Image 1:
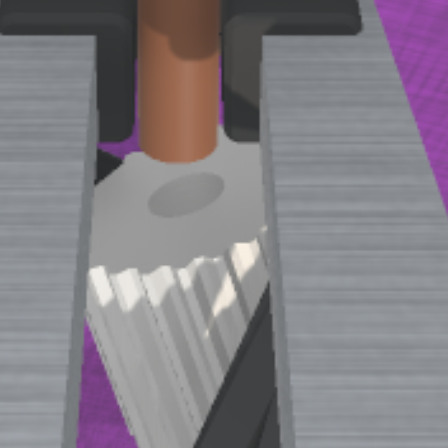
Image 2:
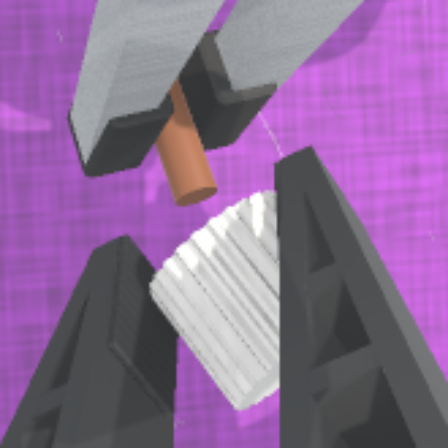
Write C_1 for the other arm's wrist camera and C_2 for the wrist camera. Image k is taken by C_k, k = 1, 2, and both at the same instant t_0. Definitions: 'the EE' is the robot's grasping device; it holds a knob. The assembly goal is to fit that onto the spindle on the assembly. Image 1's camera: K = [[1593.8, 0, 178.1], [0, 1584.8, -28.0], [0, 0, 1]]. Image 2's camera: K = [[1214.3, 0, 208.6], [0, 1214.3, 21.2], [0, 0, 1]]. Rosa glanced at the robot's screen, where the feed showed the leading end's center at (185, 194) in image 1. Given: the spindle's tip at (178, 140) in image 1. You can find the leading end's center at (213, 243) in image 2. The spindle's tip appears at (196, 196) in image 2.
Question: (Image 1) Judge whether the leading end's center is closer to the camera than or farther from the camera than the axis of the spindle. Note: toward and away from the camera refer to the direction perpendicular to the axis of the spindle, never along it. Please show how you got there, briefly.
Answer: Image 1: leading end at (185, 194), spindle at (178, 140)
Image 2: leading end at (213, 243), spindle at (196, 196)
Let g be the gap along the axis, d the offset away from image 1's camera, and s the offset to the right in image 1
s ≈ 0.6 mm
In image 1 it looks 4.1 mm out along the axis: 0.83 g - 0.56 d = 4.1
In image 2 it looks 6.4 mm out along the axis: 0.96 g + 0.27 d + 0.1 s = 6.4
Solving: g = 6.1 mm, d = 1.7 mm
So: Farther

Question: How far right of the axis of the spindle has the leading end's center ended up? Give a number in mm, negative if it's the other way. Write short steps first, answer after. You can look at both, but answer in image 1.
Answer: Leading end at (185, 194), spindle at (178, 140)
Gap along the axis ≈ 6.2 mm
Pushed straight on, it lands at (186, 127)
Its miss has a component of 8.3 px right
Scale that way ≈ 13.49 px/mm
Offset = 8.3 / 13.49 = 0.6 mm
So: 0.6

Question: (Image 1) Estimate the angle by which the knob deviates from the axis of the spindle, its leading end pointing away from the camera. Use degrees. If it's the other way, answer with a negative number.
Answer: 7
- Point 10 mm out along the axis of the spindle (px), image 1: (177, 248)
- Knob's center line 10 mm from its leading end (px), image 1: (222, 301)
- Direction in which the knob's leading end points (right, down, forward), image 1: [-0.29, -0.89, -0.35]
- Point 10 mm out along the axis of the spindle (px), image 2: (222, 268)
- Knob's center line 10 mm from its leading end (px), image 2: (260, 304)
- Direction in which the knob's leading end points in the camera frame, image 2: [-0.60, -0.70, 0.38]
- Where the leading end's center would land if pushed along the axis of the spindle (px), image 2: (197, 200)
